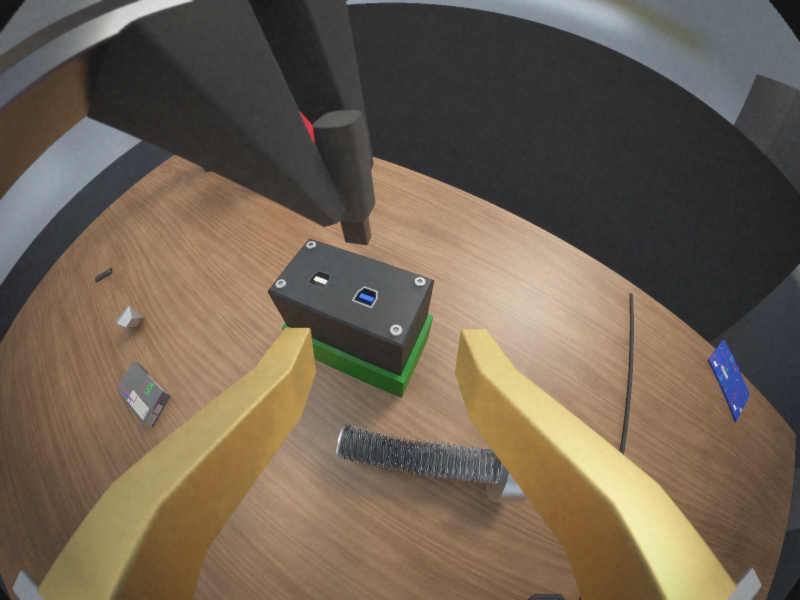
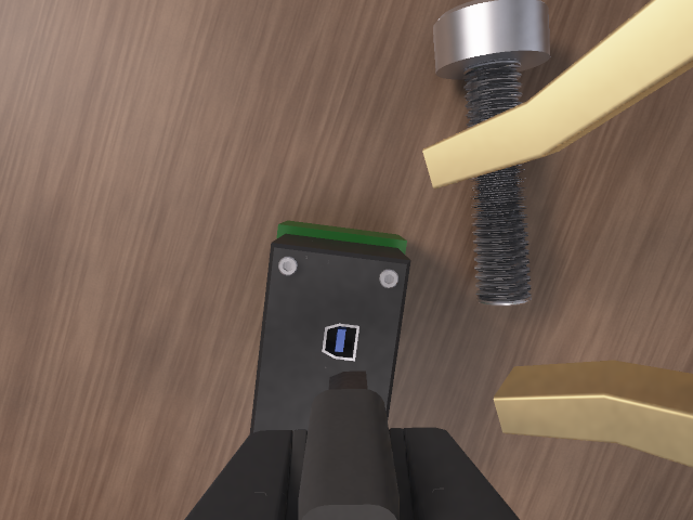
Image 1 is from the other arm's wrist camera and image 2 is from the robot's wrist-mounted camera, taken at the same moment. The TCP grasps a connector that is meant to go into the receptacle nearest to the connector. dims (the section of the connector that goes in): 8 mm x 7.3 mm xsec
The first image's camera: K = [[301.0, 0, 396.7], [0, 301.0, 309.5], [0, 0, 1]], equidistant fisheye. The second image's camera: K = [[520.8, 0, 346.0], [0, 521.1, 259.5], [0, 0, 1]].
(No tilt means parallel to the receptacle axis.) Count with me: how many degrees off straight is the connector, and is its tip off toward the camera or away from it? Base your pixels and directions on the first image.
2.0 degrees, toward the camera.
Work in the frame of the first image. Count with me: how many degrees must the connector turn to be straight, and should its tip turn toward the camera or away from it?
2.0 degrees, away from the camera.
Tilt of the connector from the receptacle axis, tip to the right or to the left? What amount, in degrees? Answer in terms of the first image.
Right, 3.8 degrees
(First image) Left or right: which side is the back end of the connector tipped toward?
Left
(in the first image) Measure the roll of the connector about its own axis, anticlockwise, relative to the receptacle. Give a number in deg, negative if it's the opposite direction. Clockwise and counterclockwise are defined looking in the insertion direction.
8.3
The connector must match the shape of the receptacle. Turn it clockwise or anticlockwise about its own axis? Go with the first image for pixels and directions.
Clockwise
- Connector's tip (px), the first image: [359, 237]
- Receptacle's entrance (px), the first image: [366, 296]
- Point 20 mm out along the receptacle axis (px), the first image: [362, 267]
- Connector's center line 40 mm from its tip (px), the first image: [339, 128]
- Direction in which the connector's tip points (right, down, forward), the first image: [0.06, 0.55, 0.84]
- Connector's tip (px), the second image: [348, 389]
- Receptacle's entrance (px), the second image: [340, 341]
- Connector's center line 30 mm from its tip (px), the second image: [348, 479]
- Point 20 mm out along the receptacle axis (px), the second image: [339, 364]
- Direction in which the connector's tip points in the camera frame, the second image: [0.00, -0.19, 0.98]
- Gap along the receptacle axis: 38.9 mm
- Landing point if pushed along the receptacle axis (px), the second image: [347, 337]
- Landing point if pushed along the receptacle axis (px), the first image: [367, 300]
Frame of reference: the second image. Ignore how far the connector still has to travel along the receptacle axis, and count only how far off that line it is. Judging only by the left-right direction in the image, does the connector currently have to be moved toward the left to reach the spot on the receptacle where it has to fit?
Yes
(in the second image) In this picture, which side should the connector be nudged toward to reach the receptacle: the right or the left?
It should be nudged toward the left.
